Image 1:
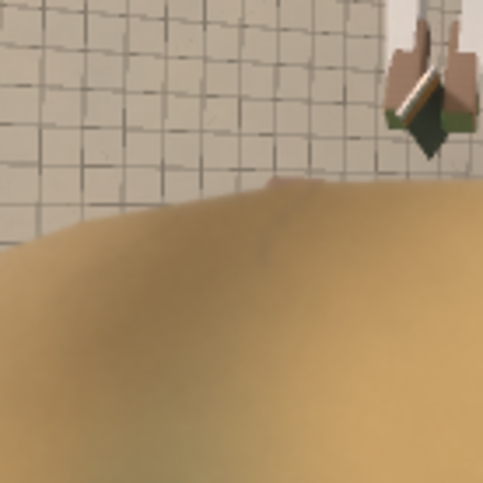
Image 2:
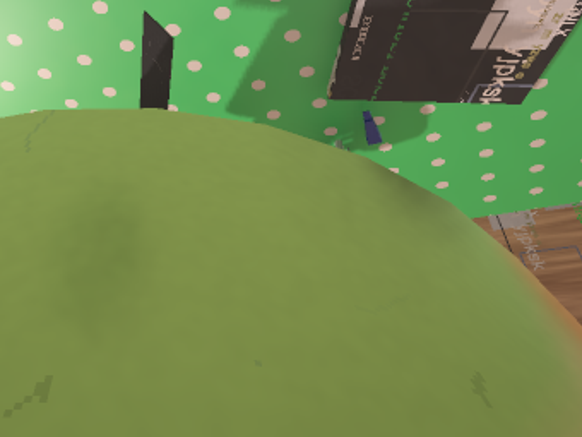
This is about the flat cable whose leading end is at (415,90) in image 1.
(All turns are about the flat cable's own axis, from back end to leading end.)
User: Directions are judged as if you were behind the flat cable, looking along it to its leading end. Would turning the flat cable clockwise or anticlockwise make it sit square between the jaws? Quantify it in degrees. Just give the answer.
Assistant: Clockwise, 32°
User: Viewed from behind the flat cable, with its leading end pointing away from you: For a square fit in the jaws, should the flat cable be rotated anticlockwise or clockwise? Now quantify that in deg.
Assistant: Clockwise, 32°
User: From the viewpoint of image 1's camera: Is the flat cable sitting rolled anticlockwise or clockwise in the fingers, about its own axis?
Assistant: Clockwise
